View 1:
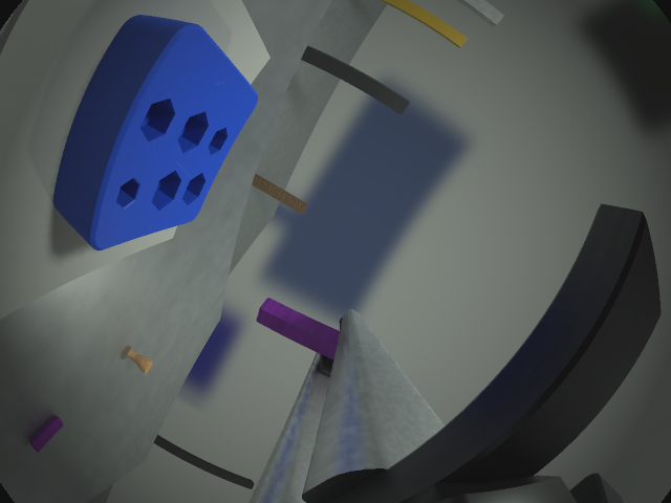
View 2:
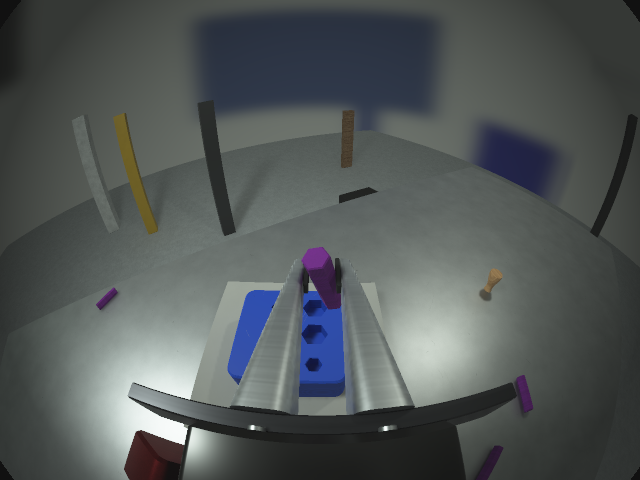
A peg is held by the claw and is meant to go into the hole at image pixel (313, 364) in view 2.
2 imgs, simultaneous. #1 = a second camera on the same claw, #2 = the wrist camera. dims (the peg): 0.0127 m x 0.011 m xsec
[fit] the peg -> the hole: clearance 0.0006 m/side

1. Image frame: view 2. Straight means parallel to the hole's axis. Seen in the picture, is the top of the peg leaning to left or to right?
left
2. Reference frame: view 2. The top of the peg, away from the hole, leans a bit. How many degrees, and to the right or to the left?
11.7° to the left
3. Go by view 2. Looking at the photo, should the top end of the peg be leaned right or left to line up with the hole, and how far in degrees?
Right, 11.7°
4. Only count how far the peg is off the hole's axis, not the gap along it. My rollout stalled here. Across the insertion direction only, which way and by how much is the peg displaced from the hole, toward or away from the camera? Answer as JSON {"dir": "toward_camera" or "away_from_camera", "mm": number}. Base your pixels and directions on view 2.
{"dir": "away_from_camera", "mm": 5.5}
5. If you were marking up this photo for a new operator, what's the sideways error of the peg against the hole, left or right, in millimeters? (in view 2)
Right, 13.5 mm
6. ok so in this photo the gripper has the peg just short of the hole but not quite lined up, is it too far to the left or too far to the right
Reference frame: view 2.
too far to the right
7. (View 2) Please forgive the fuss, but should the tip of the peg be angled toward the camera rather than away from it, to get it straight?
Yes
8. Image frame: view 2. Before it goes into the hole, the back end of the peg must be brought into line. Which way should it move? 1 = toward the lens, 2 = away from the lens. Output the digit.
2
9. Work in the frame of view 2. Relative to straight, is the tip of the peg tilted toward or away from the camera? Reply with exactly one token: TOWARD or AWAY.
AWAY
